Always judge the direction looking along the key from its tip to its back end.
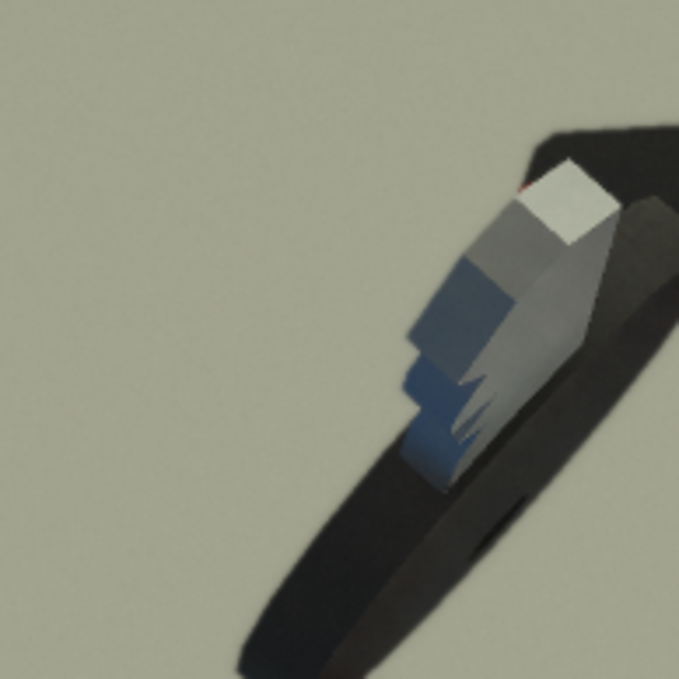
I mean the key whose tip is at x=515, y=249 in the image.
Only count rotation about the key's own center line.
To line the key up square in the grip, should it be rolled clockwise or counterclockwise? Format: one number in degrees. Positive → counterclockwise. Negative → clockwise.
23
